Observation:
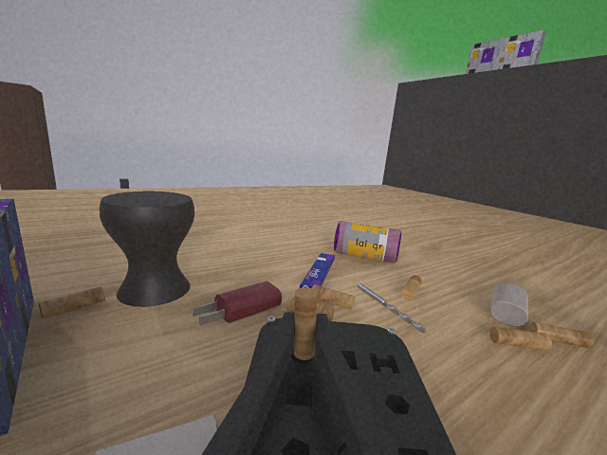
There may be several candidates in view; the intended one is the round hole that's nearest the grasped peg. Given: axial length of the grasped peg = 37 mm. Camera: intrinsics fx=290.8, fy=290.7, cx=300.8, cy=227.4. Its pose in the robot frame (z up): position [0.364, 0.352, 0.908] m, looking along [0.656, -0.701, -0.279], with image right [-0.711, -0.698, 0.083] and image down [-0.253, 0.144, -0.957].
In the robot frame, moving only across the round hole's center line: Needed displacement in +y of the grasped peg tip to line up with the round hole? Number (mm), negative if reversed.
1.0
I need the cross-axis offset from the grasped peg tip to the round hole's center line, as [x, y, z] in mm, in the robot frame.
[0.9, 1.0, 0.0]
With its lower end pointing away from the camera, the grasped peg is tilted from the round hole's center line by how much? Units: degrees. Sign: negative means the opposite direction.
0
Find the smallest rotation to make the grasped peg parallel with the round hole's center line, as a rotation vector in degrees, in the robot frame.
[2, -3, 0]
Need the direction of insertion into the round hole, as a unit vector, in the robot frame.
[0.00, 0.00, -1.00]
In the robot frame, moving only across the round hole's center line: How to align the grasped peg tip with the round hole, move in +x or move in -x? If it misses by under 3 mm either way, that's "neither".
neither
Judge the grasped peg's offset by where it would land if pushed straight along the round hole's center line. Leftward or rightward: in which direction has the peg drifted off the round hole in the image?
Rightward
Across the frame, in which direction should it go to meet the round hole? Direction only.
left
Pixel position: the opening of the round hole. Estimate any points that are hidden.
(301, 355)
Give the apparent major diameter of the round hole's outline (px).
23
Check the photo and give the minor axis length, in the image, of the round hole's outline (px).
16
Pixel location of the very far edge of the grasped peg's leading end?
(304, 345)
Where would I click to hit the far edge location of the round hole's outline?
(302, 347)
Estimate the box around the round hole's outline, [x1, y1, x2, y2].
[290, 347, 313, 363]
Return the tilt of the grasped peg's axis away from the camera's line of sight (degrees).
51
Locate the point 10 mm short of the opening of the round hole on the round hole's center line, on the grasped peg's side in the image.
(303, 339)
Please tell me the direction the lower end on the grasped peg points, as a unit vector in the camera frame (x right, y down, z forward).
[-0.02, 0.96, 0.28]
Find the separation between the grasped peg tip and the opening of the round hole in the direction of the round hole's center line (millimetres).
1.7
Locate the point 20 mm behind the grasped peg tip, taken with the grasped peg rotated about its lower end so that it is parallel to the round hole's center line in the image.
(307, 321)
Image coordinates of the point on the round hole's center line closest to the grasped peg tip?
(301, 352)
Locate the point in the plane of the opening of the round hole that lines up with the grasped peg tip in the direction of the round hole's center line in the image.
(304, 355)
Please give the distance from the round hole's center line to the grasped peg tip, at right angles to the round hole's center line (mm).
1.3
